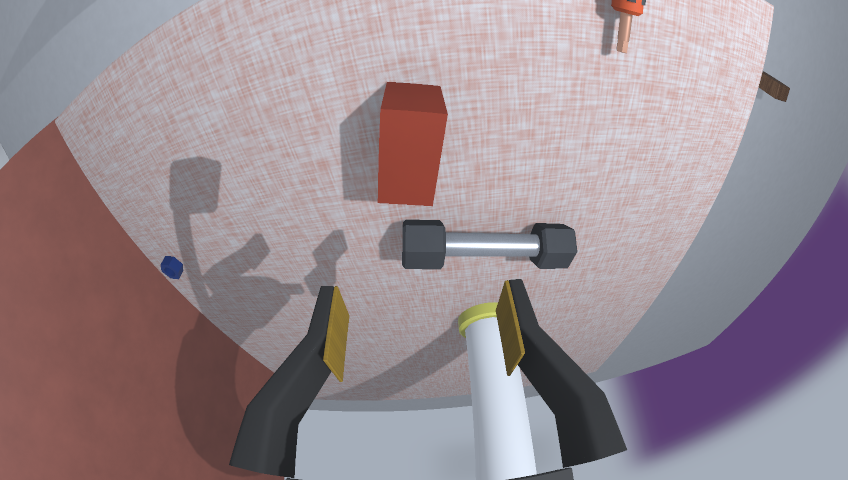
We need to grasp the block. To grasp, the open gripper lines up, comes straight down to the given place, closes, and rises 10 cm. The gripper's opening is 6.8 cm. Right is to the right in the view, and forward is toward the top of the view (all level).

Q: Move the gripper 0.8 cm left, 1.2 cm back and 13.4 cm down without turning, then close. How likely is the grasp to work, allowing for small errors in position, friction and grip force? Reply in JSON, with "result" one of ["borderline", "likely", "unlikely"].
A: {"result": "likely"}
